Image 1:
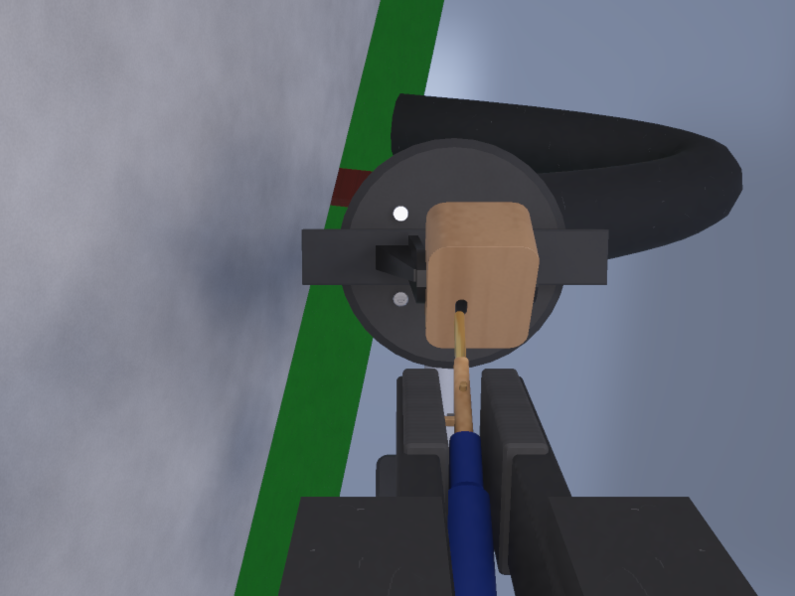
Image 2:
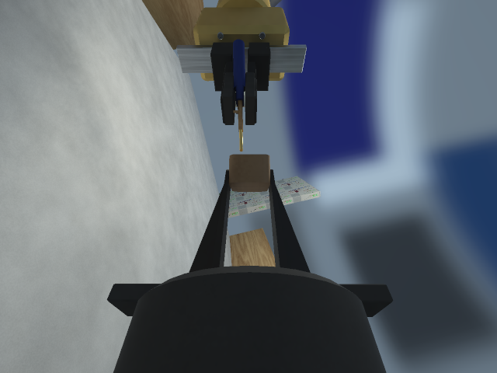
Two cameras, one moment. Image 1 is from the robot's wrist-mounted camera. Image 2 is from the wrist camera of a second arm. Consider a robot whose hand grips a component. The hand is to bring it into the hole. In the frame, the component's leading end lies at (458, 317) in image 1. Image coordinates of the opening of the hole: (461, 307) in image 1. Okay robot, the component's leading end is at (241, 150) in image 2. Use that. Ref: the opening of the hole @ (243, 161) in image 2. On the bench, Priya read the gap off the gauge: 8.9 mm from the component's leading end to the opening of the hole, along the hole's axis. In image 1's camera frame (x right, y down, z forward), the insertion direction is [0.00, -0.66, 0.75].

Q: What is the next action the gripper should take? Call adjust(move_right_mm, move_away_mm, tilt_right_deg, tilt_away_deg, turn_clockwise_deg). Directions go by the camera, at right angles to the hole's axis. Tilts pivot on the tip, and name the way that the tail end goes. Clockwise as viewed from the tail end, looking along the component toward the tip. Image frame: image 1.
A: adjust(0.7, 5.2, 2, -1, 0)
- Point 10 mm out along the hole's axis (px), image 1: (464, 339)
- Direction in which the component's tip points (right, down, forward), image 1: [0.03, -0.68, 0.73]
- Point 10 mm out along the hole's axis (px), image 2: (243, 145)
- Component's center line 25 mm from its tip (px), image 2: (240, 114)
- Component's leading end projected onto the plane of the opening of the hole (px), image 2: (241, 163)
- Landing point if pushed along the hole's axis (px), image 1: (456, 289)
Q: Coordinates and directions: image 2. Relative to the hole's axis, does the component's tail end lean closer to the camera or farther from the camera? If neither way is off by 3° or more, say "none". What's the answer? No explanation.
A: none
